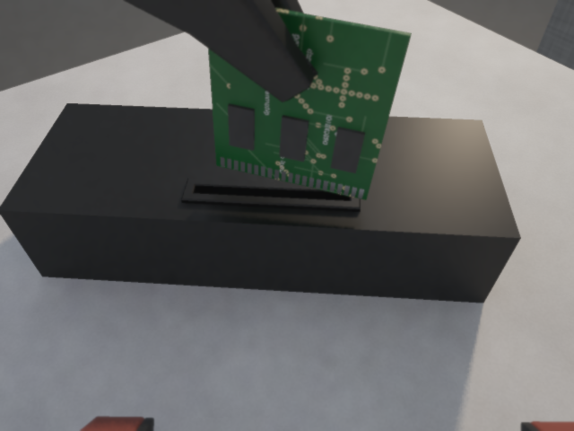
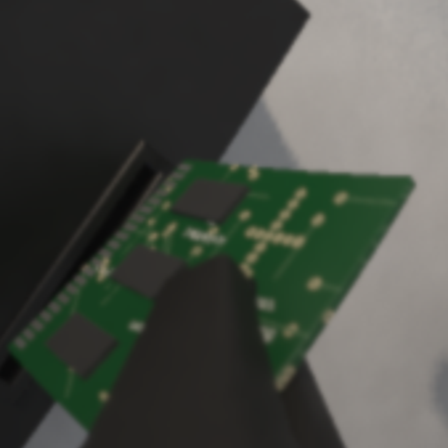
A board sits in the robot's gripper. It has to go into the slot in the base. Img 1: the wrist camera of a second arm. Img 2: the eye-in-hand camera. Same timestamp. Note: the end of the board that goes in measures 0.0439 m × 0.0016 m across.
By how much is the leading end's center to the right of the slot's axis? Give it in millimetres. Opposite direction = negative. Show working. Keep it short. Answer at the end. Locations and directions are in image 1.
Leading end at (290, 181), slot at (271, 192)
Gap along the axis ≈ 4.2 mm
Pushed straight in, it lands at (290, 191)
Its miss has a component of 19.0 px to the right
Scale that way ≈ 3.44 px/mm
Offset = 19.0 / 3.44 = 5.5 mm
Final answer: 5.5
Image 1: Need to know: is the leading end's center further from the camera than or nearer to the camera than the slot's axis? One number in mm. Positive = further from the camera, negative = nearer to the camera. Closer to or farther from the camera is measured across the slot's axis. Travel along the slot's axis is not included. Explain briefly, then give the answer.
Image 1: leading end at (290, 181), slot at (271, 192)
Image 2: leading end at (102, 254), slot at (78, 276)
Let g be the gap along the axis, d the offset away from image 1's camera, and s the offset to the right in image 1
s ≈ 5.5 mm
In image 1 it looks 2.9 mm out along the axis: 0.7 g + 0.71 d - 0.02 s = 2.9
In image 2 it looks 0.7 mm out along the axis: 0.43 g - 0.89 d - 0.17 s = 0.7
Solving: g = 4.1 mm, d = 0.2 mm
Final answer: 0.2
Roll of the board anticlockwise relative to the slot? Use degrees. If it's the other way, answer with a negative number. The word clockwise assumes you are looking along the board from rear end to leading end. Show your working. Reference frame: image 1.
Across its leading end, its midline runs from (218, 164) to (365, 198)
Matched to the slot, that would run from (214, 174) to (366, 188)
So it's rolled about 11° clockwise
Final answer: -11
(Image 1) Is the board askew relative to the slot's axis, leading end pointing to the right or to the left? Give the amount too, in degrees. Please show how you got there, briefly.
Leading end at (290, 181)
30 mm back along its center line: (298, 91)
If it were straight, that would be at (290, 89)
The difference has a component of 7.7 px to the right
At about 4.22 px/mm, that's 7.7 / 4.22 = 1.8 mm
Its rear end leans asin(1.8 / 30) = 3° that way, so its leading end points to the left
Final answer: left, 3°
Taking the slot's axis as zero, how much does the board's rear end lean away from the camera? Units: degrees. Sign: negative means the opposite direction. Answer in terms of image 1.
-1
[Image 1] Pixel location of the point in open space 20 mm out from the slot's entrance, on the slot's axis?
(269, 137)
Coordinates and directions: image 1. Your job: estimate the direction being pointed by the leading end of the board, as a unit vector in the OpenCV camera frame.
[-0.06, 0.65, 0.76]
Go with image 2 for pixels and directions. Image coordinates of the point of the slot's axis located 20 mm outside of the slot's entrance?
(127, 314)
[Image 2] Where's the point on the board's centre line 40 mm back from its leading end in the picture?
(258, 319)
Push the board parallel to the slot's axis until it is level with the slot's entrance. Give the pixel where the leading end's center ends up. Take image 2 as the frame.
(93, 248)
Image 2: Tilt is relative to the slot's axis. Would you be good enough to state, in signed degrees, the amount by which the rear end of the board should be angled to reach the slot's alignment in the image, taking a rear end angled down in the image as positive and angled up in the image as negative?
+2°
